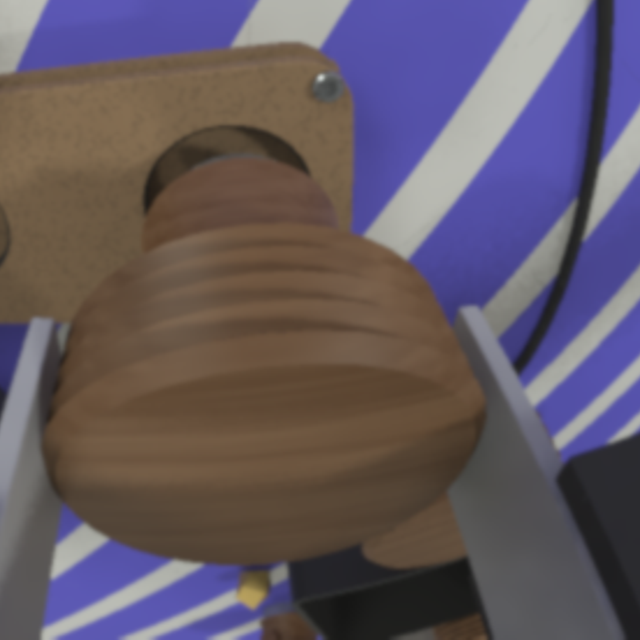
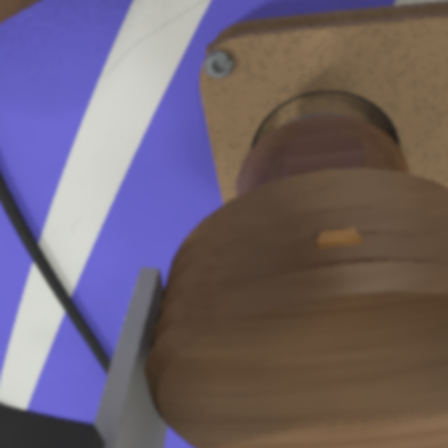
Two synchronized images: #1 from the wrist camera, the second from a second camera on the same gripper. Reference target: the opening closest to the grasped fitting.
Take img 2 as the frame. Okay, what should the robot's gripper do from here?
Shift the grasped fitting 1 mm to the right. Then guide it straight in.
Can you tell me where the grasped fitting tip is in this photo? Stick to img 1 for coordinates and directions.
[237, 217]
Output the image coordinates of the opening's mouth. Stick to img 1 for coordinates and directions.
[229, 202]
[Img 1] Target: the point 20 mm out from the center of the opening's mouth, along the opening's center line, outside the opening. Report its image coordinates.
[236, 262]
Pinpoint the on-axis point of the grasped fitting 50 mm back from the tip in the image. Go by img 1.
[262, 423]
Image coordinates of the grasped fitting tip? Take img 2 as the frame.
[321, 169]
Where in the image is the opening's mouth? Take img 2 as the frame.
[326, 159]
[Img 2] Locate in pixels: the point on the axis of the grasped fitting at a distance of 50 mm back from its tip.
[343, 350]
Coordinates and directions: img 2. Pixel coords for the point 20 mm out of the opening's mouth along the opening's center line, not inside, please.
[332, 211]
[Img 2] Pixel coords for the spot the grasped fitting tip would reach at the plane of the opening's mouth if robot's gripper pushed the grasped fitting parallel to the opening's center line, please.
[320, 158]
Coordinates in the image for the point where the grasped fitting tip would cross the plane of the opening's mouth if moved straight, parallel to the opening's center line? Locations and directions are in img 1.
[235, 203]
